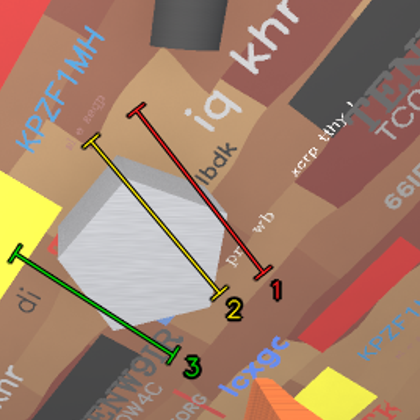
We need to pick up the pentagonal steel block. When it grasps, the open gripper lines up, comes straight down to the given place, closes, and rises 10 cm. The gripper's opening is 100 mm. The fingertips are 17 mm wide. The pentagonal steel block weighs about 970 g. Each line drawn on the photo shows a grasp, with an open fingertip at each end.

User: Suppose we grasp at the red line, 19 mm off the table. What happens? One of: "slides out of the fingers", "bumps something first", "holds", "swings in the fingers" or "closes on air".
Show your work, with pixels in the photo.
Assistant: Open fingertips: (136, 110) and (263, 272)
Way in: clear.
The fingers overlap it by 17 mm from their tips.
They meet a corner or a slope.
That's too steep for friction to hold.
Answer: slides out of the fingers
